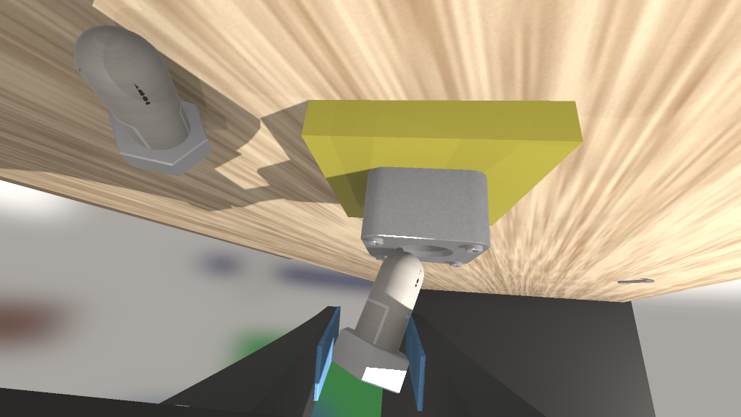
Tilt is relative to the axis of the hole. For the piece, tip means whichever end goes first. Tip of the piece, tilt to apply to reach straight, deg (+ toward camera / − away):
3°

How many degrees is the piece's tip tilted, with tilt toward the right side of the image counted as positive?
17°

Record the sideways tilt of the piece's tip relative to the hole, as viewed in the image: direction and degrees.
Right, 17°

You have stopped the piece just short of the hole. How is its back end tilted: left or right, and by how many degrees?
Left, 17°

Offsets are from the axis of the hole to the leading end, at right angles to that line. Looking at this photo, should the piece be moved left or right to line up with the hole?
It should be moved right.

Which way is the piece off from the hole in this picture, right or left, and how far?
Left, 6 mm

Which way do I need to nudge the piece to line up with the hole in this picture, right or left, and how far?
Right, 6 mm
